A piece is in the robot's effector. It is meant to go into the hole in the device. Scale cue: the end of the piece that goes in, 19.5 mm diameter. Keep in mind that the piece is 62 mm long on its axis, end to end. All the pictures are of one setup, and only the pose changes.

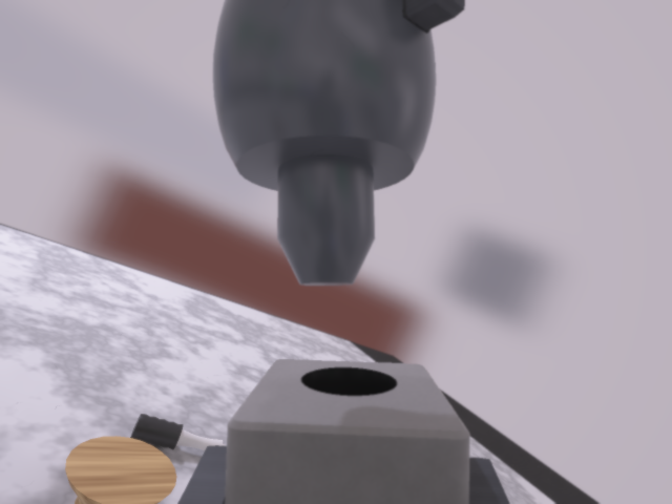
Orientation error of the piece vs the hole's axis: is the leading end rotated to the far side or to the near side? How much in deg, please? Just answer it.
Near side, 6.8 degrees
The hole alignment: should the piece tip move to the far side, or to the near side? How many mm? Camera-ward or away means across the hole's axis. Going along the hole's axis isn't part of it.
Far side, 4 mm
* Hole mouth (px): (348, 379)

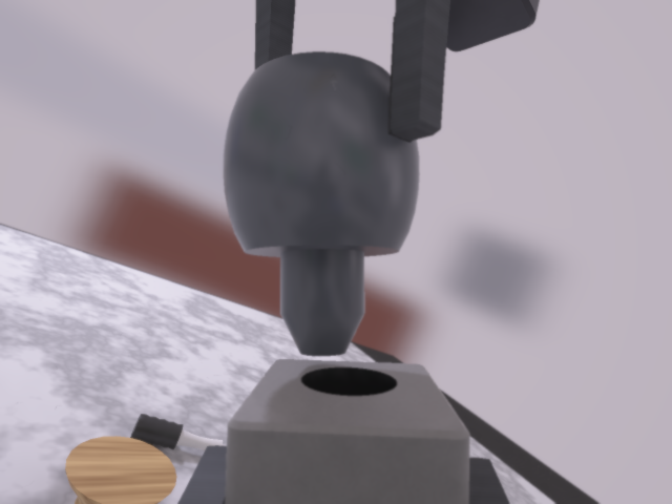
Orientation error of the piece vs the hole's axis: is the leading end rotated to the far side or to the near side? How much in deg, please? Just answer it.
Near side, 3.8 degrees
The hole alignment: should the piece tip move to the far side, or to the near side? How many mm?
Near side, 9 mm
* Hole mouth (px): (348, 379)

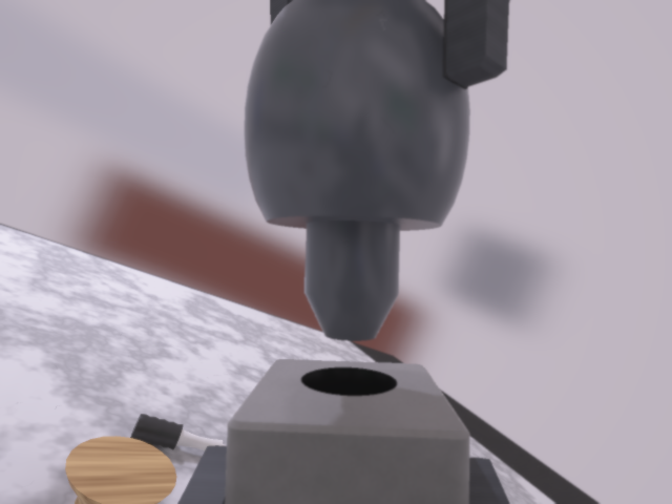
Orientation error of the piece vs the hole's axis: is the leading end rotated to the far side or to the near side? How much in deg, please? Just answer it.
0.0 degrees
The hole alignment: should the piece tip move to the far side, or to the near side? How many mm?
0 mm
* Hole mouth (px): (348, 379)

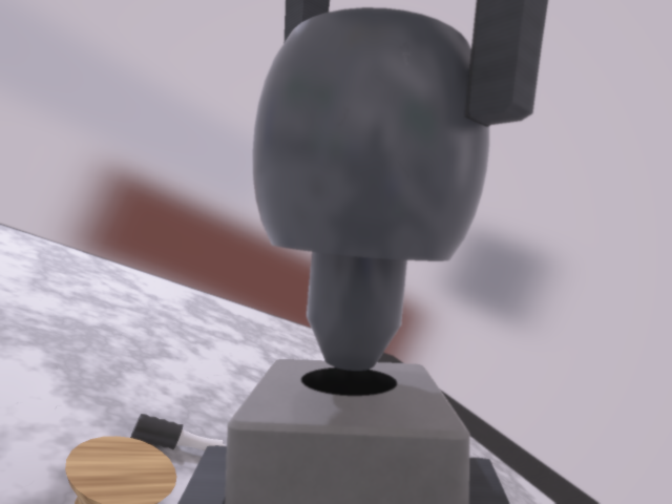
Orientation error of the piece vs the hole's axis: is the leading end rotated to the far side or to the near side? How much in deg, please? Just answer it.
Far side, 4.2 degrees
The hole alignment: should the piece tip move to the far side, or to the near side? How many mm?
0 mm
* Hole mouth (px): (348, 379)

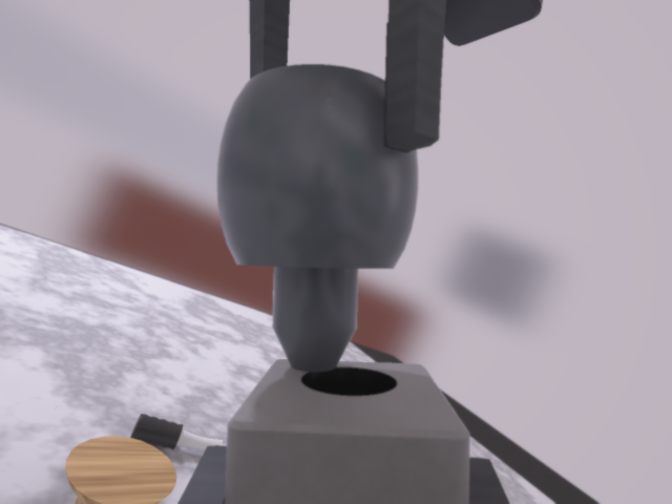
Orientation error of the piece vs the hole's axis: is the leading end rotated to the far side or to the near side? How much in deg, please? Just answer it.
0.0 degrees
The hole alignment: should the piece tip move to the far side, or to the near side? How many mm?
Near side, 10 mm
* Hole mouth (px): (348, 379)
